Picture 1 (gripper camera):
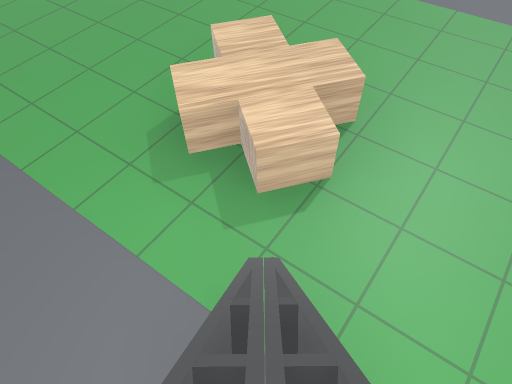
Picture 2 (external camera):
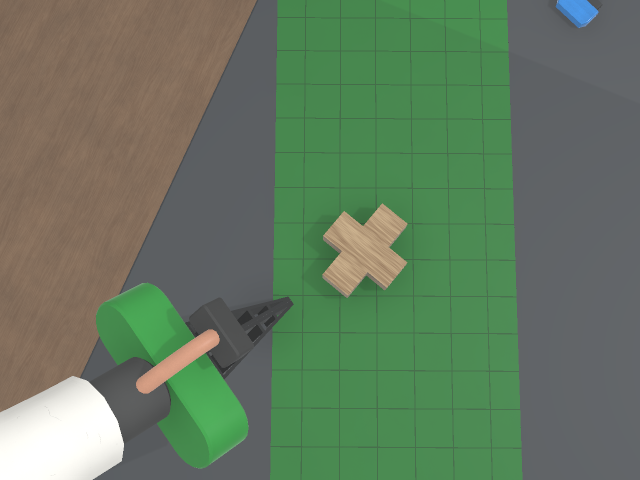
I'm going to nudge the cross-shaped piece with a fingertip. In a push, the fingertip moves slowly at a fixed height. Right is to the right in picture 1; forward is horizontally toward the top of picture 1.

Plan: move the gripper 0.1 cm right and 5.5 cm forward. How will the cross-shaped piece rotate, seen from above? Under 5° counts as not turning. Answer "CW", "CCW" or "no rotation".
no rotation

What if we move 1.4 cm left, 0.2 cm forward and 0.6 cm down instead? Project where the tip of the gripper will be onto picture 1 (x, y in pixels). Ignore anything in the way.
[218, 281]
